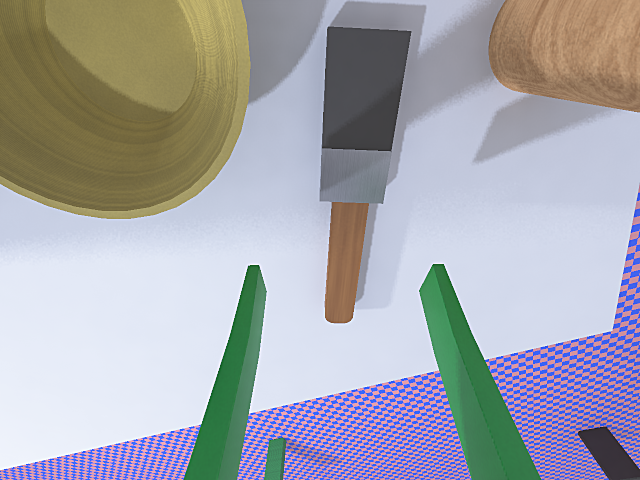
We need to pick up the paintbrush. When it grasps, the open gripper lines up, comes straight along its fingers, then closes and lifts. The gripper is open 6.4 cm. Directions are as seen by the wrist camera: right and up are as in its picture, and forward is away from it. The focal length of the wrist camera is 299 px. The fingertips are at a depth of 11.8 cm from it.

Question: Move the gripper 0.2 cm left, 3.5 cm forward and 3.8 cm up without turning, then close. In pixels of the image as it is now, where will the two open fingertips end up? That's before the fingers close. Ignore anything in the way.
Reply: [273, 196] and [398, 195]

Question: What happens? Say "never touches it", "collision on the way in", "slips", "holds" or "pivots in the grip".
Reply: holds
